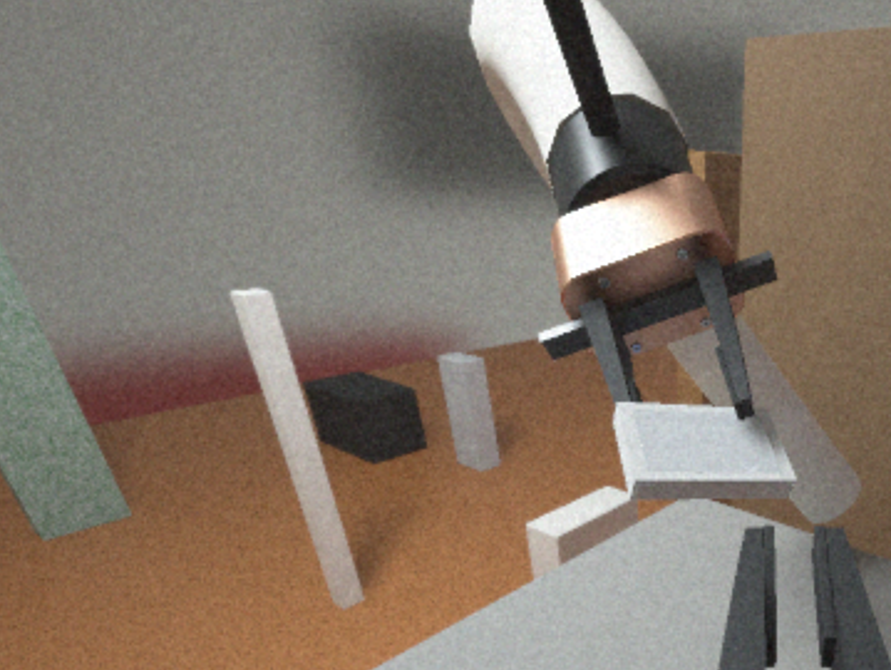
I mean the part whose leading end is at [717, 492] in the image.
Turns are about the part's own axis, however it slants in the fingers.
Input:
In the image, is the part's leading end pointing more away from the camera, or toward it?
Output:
toward

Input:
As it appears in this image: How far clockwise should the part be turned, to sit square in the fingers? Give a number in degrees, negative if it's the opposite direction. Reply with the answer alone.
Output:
-31
